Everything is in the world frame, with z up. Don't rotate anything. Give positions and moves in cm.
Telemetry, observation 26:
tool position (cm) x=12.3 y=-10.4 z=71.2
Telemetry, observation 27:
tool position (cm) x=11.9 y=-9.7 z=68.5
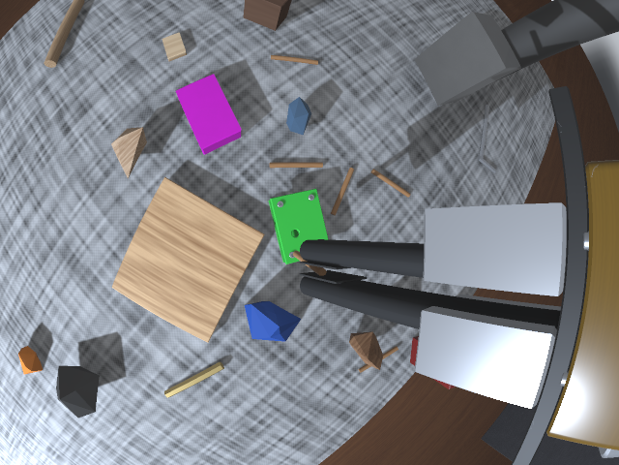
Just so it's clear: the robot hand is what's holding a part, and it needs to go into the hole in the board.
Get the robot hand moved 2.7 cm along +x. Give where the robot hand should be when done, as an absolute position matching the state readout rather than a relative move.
x=14.6 y=-9.7 z=68.5
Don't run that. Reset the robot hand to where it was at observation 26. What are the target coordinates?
x=12.3 y=-10.4 z=71.2
